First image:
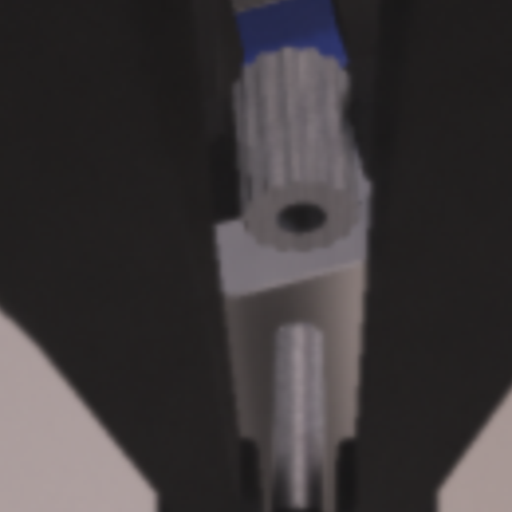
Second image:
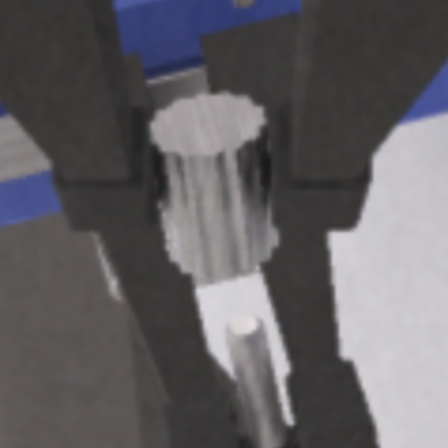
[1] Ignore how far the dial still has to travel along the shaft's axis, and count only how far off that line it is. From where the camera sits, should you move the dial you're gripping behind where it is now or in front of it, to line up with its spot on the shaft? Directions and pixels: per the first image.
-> In front
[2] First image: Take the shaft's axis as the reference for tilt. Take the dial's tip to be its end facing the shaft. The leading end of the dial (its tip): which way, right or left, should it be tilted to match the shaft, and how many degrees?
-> Left, 4.1°
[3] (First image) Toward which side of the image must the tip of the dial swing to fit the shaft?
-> Left
